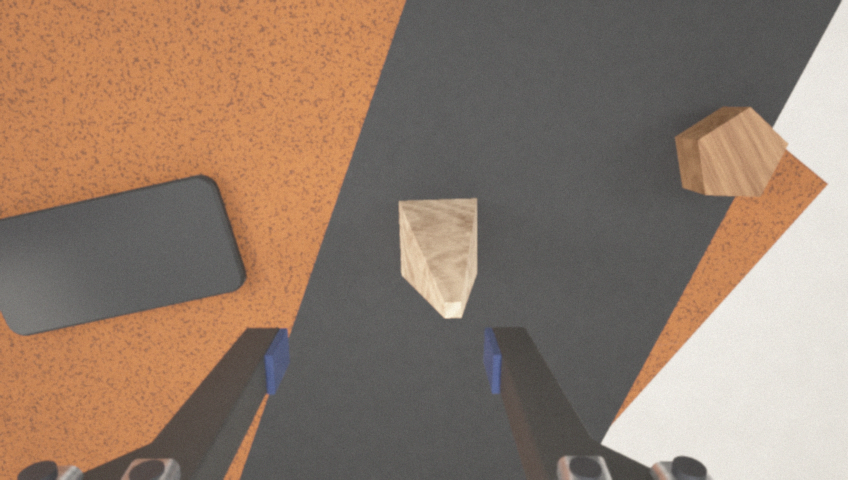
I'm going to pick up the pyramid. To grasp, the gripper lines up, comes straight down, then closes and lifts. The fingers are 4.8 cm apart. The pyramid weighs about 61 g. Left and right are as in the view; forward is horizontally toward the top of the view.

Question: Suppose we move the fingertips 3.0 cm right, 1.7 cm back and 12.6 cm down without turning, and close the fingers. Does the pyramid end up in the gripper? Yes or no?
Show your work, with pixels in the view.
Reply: Open fingertips: (412, 259) and (509, 259)
Their height above the table: 6.9 cm
Way in: clear.
The fingers overlap it by 4.6 cm from their tips.
Width at the pads: 2.2 cm
Once gripped, the pads press on it about 10° from head-on.
Weight: about 61 g
Center of mass: (441, 252), 0.7 cm horizontally from the middle of where it's gripped
The pads can hold that.
Answer: Yes
